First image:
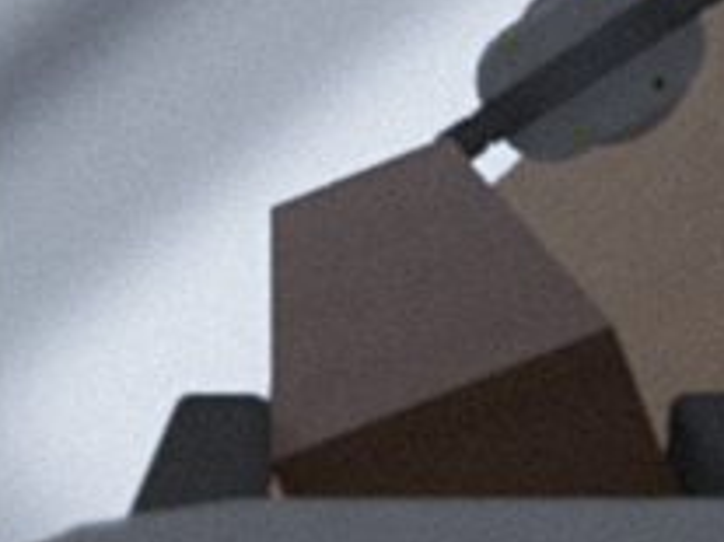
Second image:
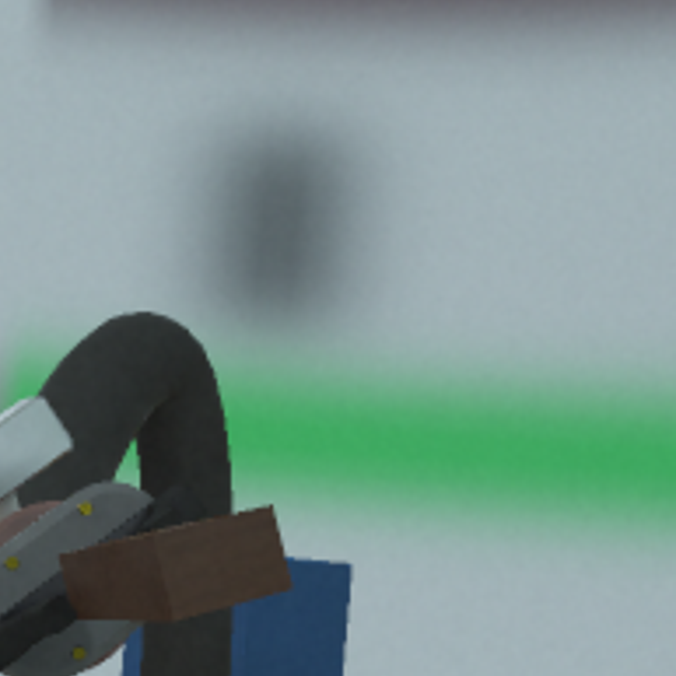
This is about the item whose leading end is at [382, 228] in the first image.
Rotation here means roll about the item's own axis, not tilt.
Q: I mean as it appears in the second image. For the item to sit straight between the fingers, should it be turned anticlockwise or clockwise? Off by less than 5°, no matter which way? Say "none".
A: Anticlockwise
